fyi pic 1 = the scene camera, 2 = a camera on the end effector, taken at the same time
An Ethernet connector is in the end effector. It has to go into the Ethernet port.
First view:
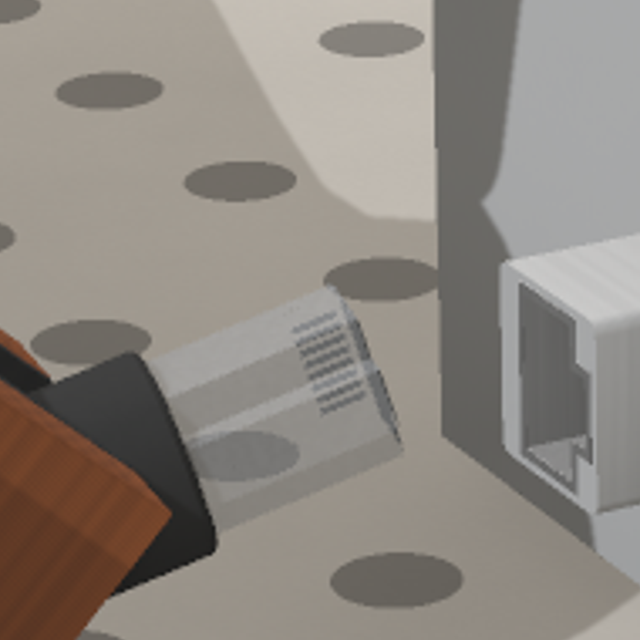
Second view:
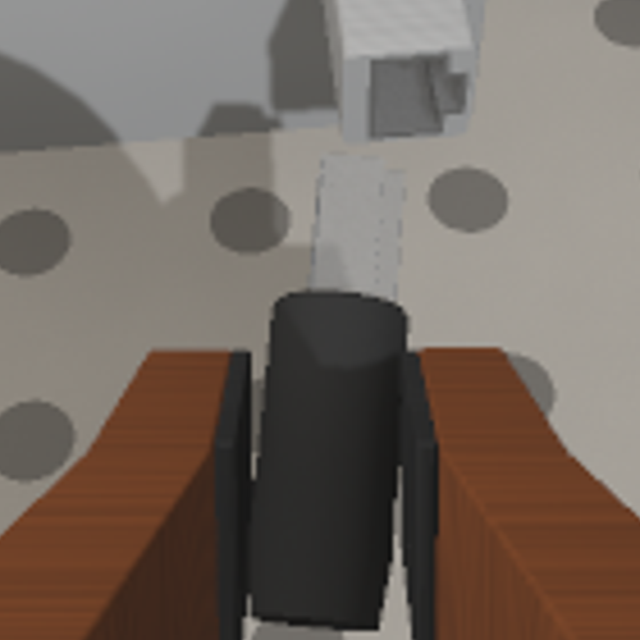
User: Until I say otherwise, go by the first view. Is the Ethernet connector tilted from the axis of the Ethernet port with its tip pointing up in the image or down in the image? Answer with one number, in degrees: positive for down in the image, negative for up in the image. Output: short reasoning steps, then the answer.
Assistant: Tip at (369, 368)
10 mm back along its center line: (242, 422)
If it were straight, that would be at (244, 395)
The difference has a component of 25.9 px down in the image
At about 13.99 px/mm, that's 25.9 / 13.99 = 1.9 mm
Its back end leans asin(1.9 / 10) = 11° that way, so its tip points up in the image
Final answer: -11
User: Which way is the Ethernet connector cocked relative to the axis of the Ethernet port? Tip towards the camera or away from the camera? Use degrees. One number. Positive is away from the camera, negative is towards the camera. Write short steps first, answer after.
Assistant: If it were straight, the Ethernet connector would be seen about 66° from end-on
It's seen about 83° from end-on
Its back end leans 83 - 66 = 17° away from the camera, so its tip points towards the camera
Final answer: -17
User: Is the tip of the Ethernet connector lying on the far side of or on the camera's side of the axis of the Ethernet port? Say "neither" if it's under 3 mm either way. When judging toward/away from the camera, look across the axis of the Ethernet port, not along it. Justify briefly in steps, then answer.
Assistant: The first view: tip at (369, 368), Ethernet port at (548, 387)
The second view: tip at (352, 173), Ethernet port at (407, 97)
Let g be the gap along the axis, d the offset away from the first view's camera, and s the offset downward in the first view
s ≈ -4.0 mm
In the first view it looks 12.2 mm out along the axis: 0.9 g + 0.43 d = 12.2
In the second view it looks -7.1 mm across the axis (right is positive): -0.96 d + 0.28 s = -7.1
Solving: g = 10.6 mm, d = 6.2 mm
Final answer: far side
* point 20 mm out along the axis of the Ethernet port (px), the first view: (297, 442)
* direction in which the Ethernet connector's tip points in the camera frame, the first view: [0.92, -0.38, 0.12]
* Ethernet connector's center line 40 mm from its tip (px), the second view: (319, 561)
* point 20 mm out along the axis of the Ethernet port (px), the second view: (434, 246)
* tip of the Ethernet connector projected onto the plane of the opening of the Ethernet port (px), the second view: (341, 96)
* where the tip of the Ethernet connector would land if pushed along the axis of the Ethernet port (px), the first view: (500, 340)
